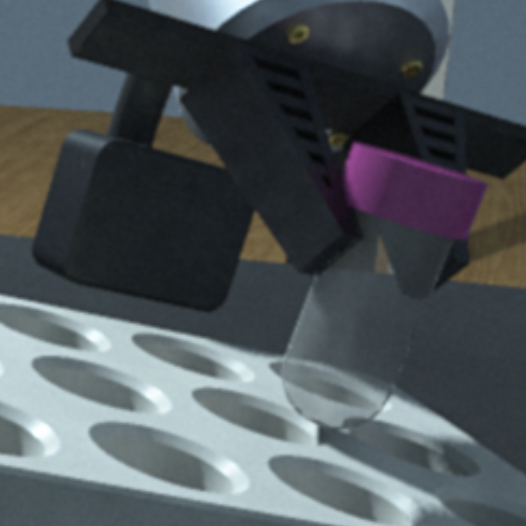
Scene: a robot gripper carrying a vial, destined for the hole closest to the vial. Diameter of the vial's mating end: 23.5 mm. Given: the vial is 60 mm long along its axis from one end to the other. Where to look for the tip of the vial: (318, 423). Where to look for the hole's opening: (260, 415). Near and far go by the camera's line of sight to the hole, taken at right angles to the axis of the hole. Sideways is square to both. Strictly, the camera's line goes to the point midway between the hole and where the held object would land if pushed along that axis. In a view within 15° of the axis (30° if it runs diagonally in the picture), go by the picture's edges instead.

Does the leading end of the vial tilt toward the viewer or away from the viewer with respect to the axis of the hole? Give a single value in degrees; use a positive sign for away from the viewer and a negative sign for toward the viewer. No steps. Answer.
-1
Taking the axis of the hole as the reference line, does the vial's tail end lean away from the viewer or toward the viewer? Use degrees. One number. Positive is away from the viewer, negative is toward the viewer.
1
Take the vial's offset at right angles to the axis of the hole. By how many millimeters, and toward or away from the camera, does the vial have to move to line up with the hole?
5.7 mm toward the camera.
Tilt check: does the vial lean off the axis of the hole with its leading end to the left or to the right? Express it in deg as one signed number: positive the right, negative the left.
-1
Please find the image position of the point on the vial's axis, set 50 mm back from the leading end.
(402, 209)
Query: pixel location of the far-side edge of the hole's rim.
(266, 402)
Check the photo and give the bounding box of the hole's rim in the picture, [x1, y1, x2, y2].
[200, 390, 321, 441]
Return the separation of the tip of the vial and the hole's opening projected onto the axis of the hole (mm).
1.3 mm
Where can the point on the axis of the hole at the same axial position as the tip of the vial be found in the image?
(262, 410)
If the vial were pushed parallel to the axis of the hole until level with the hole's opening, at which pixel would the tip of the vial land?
(316, 428)
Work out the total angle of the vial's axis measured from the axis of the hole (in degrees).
1 degree
